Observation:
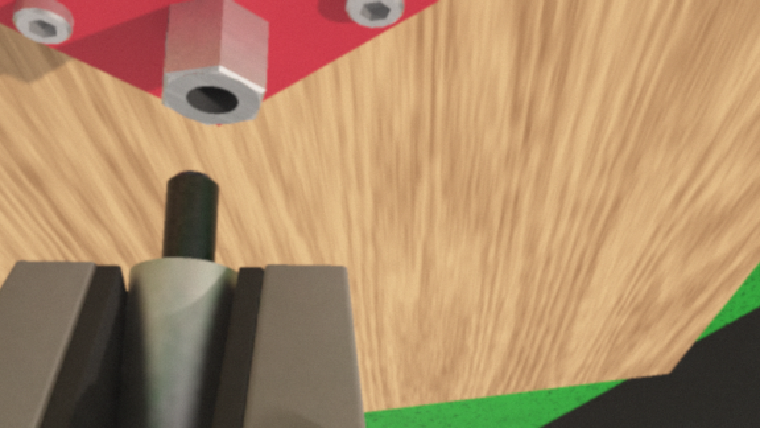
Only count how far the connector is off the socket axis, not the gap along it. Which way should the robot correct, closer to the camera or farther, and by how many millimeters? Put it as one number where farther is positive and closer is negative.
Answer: +6.5 mm
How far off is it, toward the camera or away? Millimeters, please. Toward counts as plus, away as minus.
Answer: +6.5 mm
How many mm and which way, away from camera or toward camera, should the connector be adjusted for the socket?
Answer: 6.5 mm away from the camera.
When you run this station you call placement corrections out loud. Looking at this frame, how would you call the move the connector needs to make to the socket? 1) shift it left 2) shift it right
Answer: 2
